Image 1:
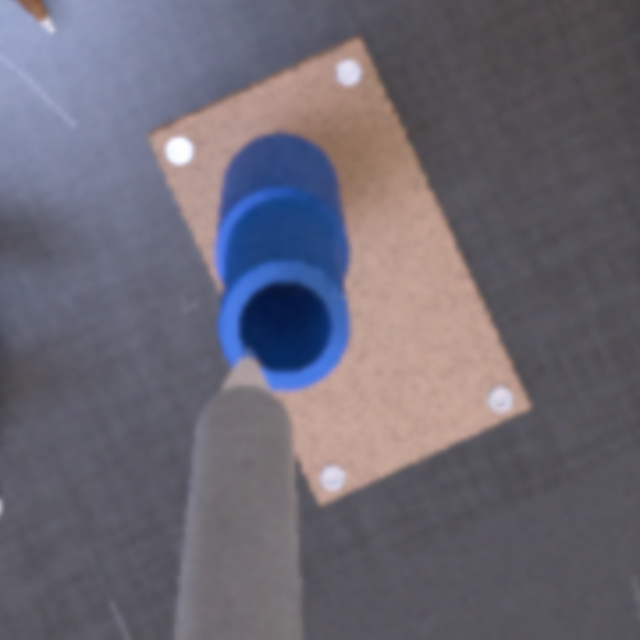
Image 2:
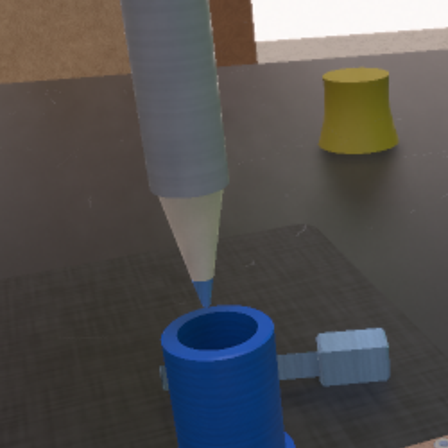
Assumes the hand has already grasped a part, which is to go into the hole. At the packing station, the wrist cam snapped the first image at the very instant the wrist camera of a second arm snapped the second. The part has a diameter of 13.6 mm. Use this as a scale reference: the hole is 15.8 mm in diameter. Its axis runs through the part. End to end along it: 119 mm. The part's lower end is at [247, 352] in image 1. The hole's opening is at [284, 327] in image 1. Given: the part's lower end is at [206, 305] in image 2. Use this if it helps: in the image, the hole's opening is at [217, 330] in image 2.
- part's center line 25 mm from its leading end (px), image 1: [244, 439]
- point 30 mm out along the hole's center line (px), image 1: [288, 424]
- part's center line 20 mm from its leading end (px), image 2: [192, 203]
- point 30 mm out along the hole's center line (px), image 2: [198, 184]
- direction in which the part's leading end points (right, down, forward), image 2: [0.04, 0.90, 0.44]
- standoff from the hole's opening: 9 mm
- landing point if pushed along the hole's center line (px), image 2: [211, 345]
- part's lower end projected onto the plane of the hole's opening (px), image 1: [248, 327]

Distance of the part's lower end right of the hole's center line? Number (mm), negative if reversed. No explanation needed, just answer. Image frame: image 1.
-6
